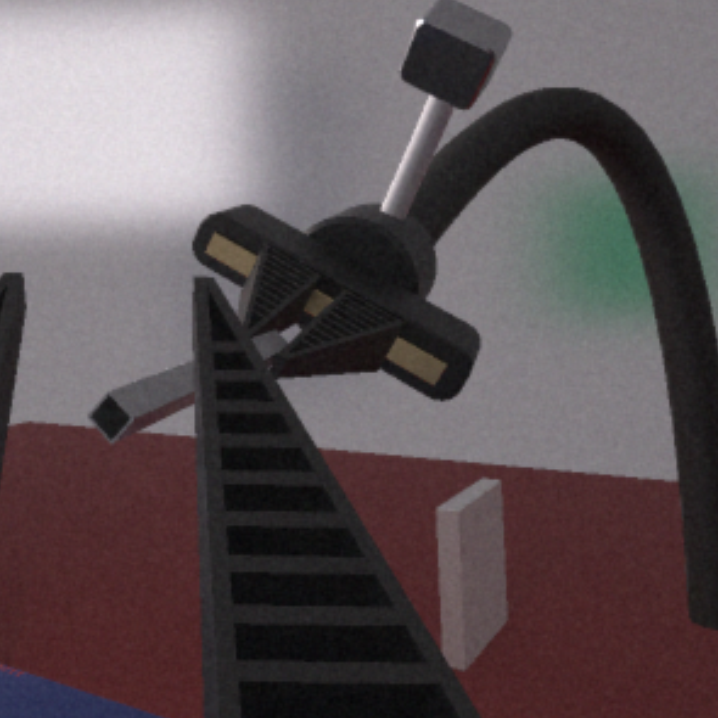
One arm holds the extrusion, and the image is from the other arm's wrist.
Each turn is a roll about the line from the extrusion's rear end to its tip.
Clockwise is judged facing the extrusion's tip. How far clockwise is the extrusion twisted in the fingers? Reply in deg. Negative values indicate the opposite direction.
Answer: 13
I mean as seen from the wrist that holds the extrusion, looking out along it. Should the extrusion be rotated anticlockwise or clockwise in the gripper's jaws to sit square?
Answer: Clockwise
